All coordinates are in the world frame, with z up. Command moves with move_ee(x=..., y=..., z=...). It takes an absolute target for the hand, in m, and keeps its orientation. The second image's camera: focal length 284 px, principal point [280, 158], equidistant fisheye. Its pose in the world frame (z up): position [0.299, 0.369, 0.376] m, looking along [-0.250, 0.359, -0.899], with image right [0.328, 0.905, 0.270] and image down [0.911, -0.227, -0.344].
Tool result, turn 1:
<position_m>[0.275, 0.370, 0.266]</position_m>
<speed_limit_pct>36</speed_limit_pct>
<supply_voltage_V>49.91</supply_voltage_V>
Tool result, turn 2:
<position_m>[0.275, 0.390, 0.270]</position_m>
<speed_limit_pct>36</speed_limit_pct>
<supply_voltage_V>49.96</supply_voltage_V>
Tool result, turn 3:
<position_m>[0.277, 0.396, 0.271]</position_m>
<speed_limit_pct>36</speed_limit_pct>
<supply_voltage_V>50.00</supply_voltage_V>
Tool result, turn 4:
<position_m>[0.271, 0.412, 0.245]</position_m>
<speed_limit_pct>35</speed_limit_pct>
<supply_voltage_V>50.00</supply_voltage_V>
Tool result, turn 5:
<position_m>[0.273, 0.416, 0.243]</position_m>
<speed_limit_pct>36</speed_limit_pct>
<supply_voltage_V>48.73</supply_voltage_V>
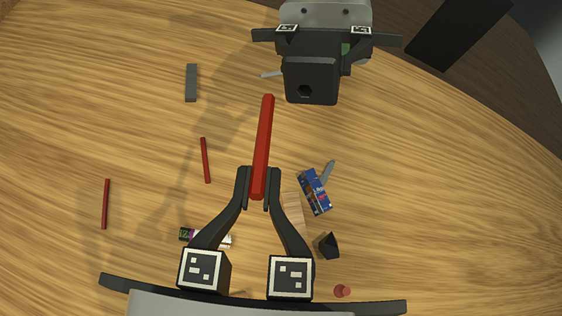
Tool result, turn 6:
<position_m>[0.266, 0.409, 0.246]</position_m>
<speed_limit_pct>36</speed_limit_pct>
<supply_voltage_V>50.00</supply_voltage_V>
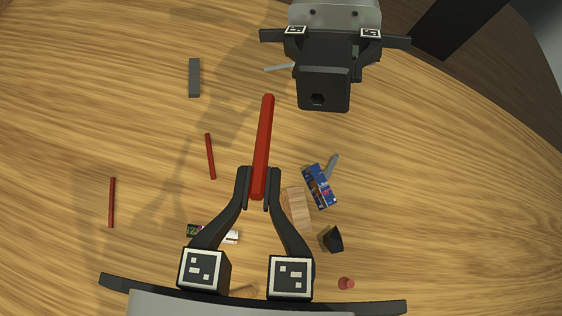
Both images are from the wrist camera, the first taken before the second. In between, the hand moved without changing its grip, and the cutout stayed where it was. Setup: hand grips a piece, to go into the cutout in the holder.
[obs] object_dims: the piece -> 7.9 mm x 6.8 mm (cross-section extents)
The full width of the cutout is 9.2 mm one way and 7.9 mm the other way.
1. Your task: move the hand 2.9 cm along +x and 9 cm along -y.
move_ee(x=0.295, y=0.319, z=0.246)

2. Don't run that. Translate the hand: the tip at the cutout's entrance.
move_ee(x=0.278, y=0.433, z=0.258)
